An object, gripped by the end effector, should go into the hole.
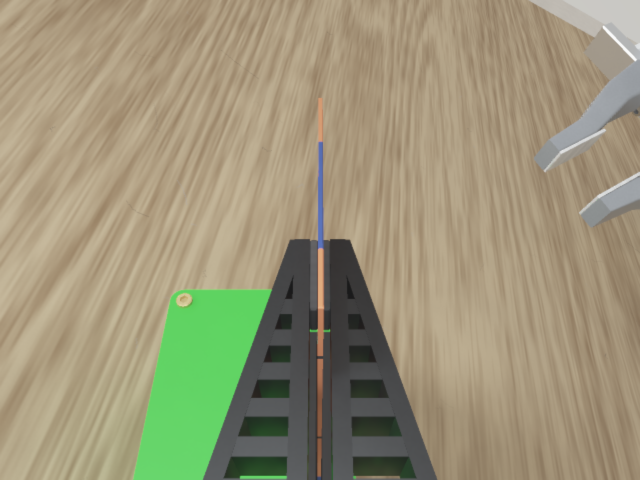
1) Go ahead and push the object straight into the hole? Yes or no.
Yes. It's lined up and straight, so slide it straight in.
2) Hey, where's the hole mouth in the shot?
[319, 417]
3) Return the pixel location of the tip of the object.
[319, 397]
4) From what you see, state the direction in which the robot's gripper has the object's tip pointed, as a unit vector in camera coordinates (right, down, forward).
[0.00, 0.66, 0.75]
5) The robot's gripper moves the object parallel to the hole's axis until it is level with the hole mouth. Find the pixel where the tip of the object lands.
[319, 417]
